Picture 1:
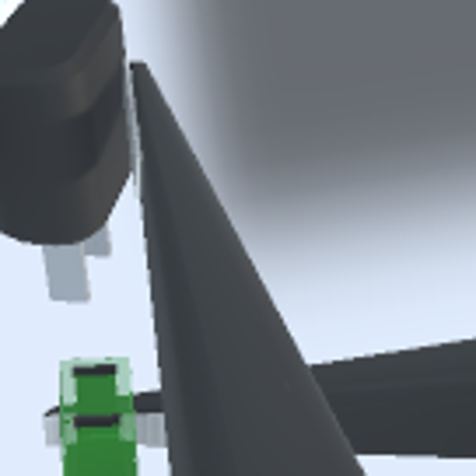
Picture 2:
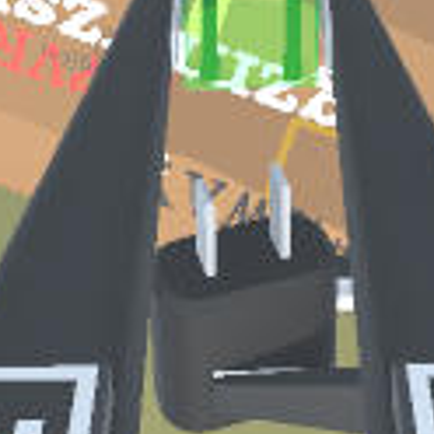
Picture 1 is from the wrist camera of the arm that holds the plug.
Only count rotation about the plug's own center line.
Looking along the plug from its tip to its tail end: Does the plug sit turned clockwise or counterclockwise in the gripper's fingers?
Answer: Counterclockwise

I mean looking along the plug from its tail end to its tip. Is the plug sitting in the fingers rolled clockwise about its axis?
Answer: Yes

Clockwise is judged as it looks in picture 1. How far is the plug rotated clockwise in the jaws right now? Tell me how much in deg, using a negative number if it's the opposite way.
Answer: 18
